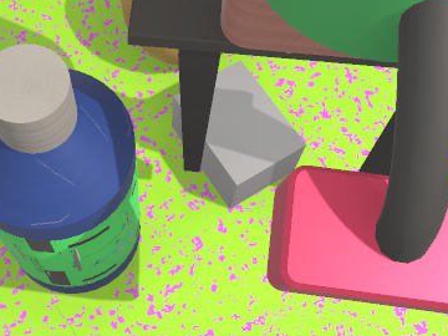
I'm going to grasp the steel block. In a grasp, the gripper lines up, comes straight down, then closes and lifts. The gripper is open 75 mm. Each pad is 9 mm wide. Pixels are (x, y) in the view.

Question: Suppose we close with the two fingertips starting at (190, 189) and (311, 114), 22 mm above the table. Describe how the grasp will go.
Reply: It's held firmly, and lifts cleanly.
